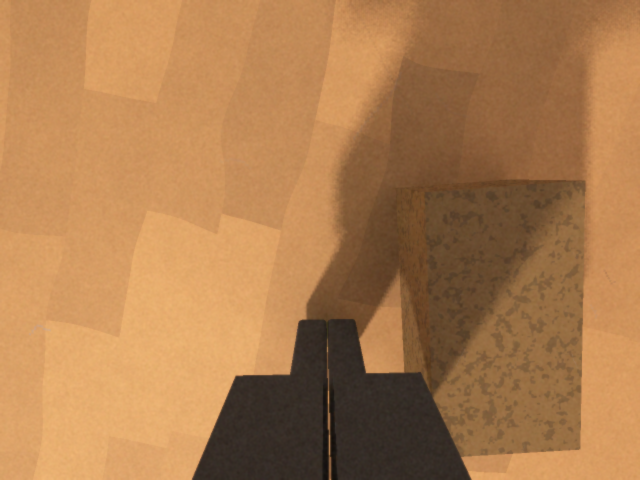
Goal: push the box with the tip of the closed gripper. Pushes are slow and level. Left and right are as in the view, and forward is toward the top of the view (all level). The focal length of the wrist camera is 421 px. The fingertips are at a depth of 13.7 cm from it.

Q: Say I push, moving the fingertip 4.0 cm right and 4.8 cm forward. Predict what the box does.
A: It slides, and turns clockwise by about 30° (seen from above).

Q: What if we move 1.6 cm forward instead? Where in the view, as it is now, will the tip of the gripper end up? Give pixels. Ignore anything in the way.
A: [327, 290]

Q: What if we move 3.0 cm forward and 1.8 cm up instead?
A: [328, 255]
